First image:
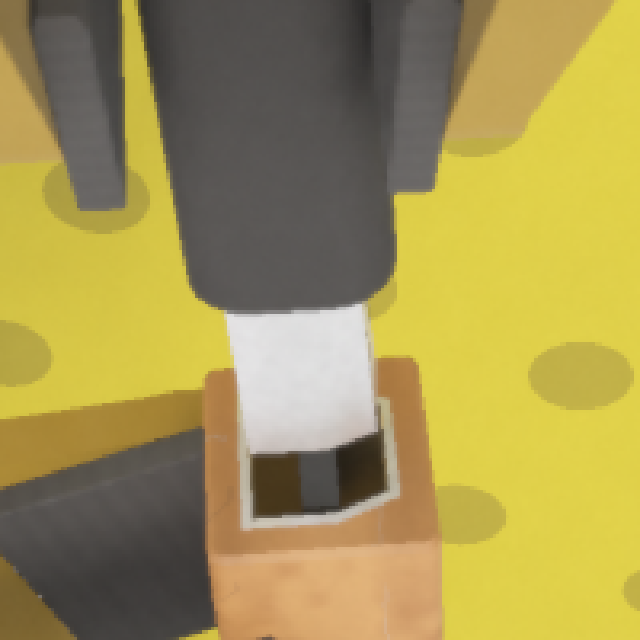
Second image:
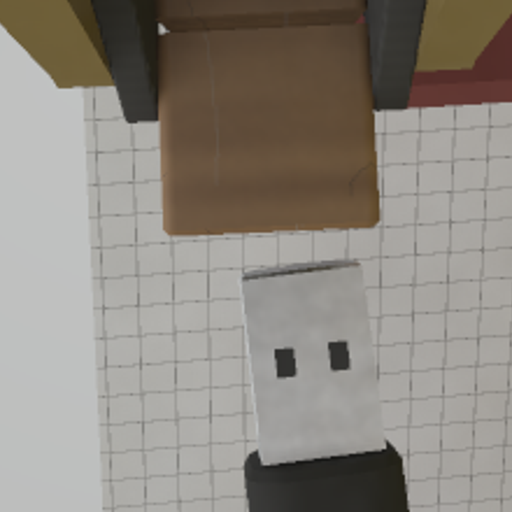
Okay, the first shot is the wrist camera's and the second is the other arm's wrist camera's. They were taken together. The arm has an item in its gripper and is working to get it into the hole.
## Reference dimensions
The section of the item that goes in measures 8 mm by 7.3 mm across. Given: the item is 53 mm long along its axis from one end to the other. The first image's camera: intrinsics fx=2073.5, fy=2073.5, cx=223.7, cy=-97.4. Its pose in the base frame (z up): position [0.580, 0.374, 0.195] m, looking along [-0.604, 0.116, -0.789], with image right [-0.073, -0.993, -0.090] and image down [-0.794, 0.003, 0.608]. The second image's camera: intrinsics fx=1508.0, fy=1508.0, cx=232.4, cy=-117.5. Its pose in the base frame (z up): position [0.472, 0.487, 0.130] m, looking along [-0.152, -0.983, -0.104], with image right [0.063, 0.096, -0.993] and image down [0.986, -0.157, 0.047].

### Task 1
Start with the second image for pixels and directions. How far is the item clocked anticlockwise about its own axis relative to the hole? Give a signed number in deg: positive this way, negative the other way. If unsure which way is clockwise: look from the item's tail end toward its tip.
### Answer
-4

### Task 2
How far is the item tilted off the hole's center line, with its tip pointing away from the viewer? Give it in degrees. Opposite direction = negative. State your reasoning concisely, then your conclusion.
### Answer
Tip at (296, 266)
10 mm back along its center line: (315, 420)
If it were straight, that would be at (304, 420)
The difference has a component of 1.4 px toward the viewer
At about 3.02 px/mm, that's 1.4 / 3.02 = 0.5 mm
Its tail end leans asin(0.5 / 10) = 3° that way, so its tip points away from the viewer
Answer: 3

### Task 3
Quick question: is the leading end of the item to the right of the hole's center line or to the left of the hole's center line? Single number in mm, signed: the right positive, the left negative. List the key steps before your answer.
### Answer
Tip at (296, 266), hole at (271, 225)
Gap along the axis ≈ 2.8 mm
Pushed straight in, it lands at (294, 224)
Its miss has a component of 22.7 px to the right
Scale that way ≈ 14.68 px/mm
Offset = 22.7 / 14.68 = 1.5 mm
Answer: 1.5

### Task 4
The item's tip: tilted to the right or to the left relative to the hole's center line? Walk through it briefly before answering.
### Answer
Tip at (296, 266)
10 mm back along its center line: (315, 420)
If it were straight, that would be at (304, 420)
The difference has a component of 11.1 px to the right
At about 15.01 px/mm, that's 11.1 / 15.01 = 0.7 mm
Its tail end leans asin(0.7 / 10) = 4° that way, so its tip points to the left
Answer: left

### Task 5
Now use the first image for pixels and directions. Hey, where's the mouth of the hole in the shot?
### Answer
(316, 452)

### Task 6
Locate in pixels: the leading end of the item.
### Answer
(314, 400)

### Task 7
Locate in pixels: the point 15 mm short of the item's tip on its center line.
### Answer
(286, 211)

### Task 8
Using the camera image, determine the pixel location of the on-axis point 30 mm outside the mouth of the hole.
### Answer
(288, 80)

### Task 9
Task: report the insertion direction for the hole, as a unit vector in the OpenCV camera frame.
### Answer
[0.07, 0.78, 0.62]

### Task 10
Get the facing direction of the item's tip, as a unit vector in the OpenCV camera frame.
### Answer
[0.12, 0.82, 0.55]

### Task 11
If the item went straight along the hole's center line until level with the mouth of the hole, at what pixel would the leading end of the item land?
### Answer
(316, 430)
